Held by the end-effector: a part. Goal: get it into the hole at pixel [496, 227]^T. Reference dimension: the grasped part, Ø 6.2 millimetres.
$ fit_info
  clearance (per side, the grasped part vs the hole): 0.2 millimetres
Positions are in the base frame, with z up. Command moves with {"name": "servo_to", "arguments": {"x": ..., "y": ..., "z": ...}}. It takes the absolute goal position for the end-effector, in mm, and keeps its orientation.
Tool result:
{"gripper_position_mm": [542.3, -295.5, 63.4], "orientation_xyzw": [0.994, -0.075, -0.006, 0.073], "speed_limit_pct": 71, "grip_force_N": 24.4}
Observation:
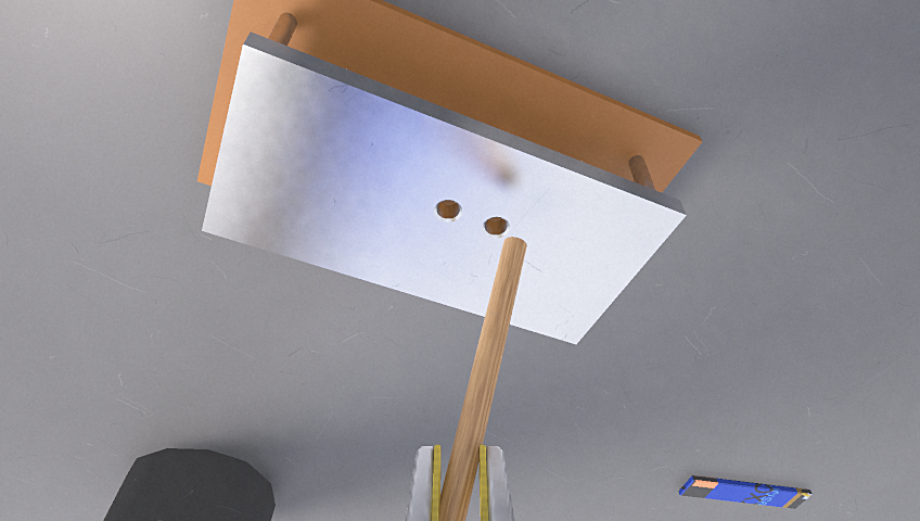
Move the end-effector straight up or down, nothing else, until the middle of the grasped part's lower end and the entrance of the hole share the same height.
{"name": "servo_to", "arguments": {"x": 542.3, "y": -295.5, "z": 48.7}}
